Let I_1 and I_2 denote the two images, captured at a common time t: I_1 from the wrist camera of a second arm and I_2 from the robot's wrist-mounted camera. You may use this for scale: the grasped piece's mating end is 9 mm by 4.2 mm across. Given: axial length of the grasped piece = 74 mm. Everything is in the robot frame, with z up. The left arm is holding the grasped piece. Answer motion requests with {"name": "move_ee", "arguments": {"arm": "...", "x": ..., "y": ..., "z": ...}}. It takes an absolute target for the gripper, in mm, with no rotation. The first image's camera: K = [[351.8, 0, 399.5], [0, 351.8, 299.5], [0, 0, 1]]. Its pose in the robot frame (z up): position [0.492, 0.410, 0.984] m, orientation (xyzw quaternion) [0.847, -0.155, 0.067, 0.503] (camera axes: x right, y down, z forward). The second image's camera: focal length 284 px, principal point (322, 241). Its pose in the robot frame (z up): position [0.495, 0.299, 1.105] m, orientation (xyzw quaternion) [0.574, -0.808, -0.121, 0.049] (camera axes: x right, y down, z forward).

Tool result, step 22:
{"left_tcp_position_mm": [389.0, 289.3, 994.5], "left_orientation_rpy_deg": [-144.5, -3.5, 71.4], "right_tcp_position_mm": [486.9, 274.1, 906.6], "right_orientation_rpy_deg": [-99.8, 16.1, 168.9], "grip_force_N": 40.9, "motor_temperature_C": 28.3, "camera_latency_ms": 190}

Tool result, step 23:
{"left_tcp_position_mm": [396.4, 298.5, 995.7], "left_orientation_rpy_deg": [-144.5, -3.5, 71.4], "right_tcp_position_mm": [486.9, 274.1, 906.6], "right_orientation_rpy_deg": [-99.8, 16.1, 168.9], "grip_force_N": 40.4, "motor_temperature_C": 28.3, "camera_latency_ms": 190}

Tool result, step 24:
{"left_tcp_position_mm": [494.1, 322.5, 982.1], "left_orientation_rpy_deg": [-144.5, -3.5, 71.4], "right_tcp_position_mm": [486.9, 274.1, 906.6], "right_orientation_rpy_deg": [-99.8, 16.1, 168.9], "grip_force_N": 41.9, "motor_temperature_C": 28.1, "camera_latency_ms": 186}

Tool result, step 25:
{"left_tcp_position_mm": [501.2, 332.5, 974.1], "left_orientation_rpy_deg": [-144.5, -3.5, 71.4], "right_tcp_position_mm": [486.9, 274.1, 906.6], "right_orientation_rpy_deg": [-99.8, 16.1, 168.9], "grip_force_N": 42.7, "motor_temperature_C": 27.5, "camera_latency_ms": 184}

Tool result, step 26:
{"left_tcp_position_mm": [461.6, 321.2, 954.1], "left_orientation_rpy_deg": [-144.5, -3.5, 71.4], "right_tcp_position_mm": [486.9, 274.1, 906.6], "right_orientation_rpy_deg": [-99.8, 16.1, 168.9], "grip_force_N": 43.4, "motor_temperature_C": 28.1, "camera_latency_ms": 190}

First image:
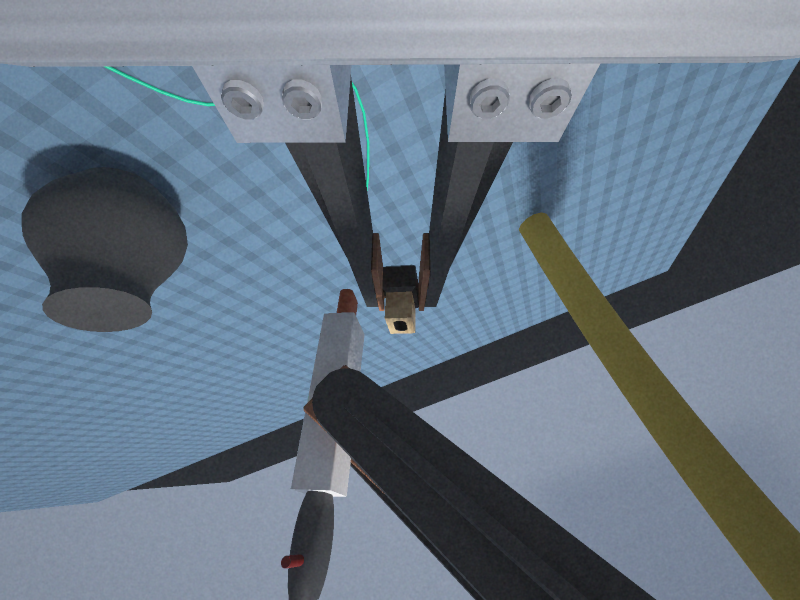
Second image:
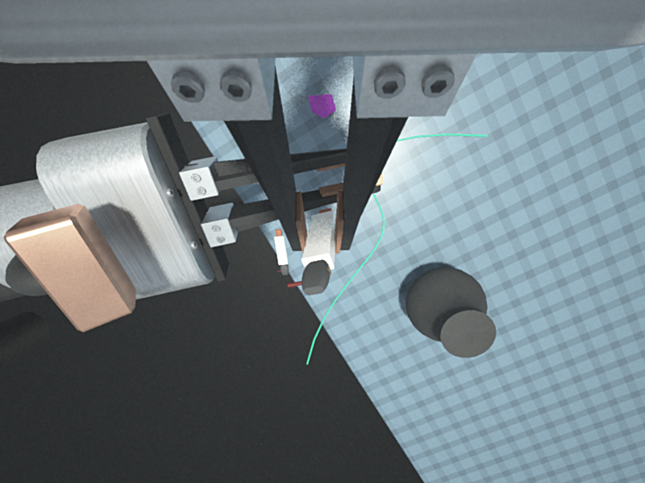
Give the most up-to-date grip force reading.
43.4 N
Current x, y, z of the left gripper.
[461.6, 321.2, 954.1]
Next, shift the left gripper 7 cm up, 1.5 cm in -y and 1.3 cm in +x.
{"name": "move_ee", "arguments": {"arm": "left", "x": 474.6, "y": 306.2, "z": 1024.1}}
